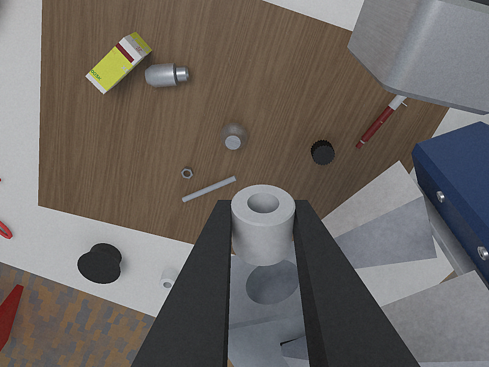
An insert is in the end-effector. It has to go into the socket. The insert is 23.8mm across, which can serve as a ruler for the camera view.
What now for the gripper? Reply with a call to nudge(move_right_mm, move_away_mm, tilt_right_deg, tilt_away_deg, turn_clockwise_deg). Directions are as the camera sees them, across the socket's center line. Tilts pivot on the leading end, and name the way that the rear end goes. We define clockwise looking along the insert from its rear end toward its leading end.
nudge(-2.1, -0.4, -18, 9, 0)
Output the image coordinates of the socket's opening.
[272, 280]
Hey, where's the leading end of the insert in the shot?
[261, 243]
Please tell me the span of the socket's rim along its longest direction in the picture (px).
57 px
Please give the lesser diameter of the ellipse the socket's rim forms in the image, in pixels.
42 px
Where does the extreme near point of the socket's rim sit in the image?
[281, 301]
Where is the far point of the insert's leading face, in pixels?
[254, 223]
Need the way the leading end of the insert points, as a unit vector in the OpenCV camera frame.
[0.00, 0.80, 0.60]
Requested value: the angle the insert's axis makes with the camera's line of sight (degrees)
44 degrees
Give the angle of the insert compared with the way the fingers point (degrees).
90 degrees
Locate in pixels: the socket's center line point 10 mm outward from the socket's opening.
[265, 264]
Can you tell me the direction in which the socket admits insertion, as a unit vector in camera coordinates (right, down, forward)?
[0.33, 0.80, 0.50]
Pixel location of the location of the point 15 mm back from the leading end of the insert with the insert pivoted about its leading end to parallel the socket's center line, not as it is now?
[249, 215]
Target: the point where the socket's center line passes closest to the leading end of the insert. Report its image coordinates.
[257, 245]
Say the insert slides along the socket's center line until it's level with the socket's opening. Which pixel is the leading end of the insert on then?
[276, 278]
